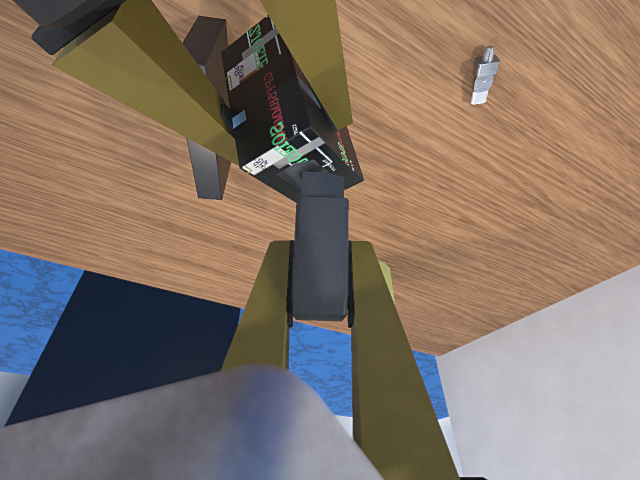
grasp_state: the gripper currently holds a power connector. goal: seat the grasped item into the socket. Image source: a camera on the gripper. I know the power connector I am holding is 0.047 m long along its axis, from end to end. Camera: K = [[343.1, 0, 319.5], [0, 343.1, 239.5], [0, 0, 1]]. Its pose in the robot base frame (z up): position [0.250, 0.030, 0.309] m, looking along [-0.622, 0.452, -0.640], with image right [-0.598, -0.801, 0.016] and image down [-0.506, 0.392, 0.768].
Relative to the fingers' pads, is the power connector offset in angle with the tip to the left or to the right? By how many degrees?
Right, 2°

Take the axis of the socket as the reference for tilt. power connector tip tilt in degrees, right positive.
15

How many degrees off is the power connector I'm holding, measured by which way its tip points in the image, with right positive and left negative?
15°

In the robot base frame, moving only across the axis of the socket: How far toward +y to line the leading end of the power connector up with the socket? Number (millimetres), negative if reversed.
6

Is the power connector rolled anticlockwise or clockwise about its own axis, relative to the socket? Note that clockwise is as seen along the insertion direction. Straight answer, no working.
Clockwise

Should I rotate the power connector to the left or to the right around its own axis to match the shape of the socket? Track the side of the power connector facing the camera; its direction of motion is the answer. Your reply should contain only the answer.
Left

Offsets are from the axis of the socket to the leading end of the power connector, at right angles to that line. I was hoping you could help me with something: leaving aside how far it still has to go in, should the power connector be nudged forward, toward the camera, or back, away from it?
back

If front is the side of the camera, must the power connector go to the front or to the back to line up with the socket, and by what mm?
To the back, 4 mm.

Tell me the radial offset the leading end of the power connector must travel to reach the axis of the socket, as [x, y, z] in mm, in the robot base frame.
[-1.2, 5.9, -0.4]

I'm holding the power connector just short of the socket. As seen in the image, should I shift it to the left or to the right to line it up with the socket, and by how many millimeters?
To the left, 5 mm

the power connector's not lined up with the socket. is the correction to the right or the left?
to the left

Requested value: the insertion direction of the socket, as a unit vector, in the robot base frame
[0.34, 0.00, -0.94]

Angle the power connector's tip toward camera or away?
away

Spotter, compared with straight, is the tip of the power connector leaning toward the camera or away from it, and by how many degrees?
Toward the camera, 4°

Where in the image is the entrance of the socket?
(307, 177)

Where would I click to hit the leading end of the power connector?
(323, 185)

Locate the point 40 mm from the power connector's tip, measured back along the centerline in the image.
(319, 295)

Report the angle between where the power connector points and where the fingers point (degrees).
5°

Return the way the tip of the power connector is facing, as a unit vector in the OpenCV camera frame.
[0.03, -0.95, 0.31]

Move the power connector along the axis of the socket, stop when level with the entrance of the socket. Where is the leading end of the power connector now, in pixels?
(318, 168)
